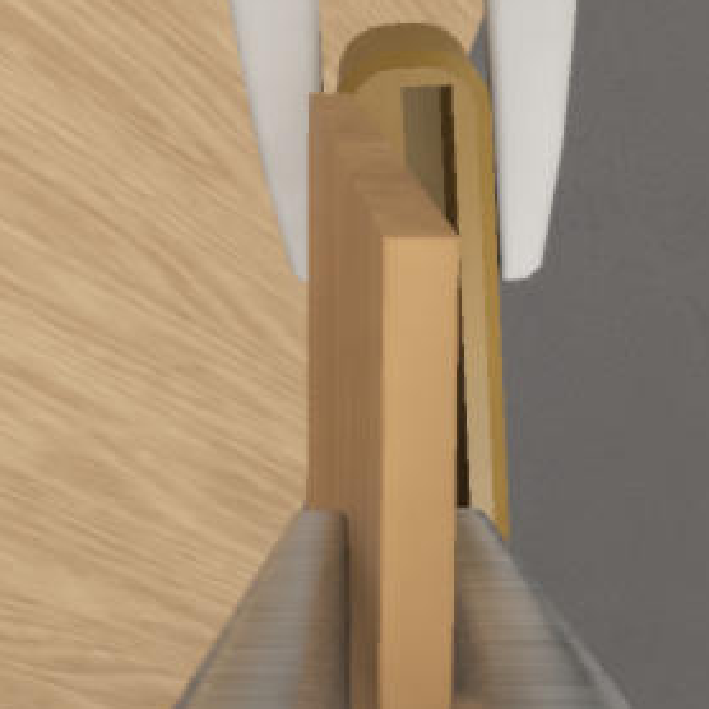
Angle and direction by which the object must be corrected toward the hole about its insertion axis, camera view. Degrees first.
3° counterclockwise
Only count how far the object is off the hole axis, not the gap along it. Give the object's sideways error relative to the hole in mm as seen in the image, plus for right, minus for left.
-13 mm
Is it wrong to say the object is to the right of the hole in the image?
Yes
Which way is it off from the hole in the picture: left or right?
Left
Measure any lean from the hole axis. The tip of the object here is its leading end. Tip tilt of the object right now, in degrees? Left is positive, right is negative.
+6°
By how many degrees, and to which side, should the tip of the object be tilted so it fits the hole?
6° to the right
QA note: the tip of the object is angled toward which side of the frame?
Left
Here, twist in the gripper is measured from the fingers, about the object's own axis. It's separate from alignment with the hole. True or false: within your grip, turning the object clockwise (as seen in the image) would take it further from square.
True
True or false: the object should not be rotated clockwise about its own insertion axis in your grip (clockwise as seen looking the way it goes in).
True
